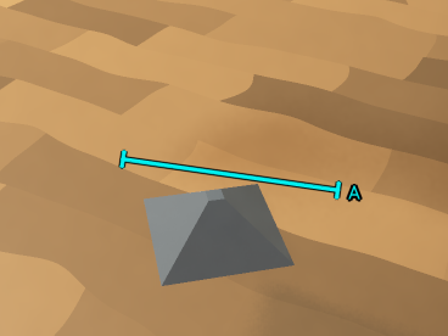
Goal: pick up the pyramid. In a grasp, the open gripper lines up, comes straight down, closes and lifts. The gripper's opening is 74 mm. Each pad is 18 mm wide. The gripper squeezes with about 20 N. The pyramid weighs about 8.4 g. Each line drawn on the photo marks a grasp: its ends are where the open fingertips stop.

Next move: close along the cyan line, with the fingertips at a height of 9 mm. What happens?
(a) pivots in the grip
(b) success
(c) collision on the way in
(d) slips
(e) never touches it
d
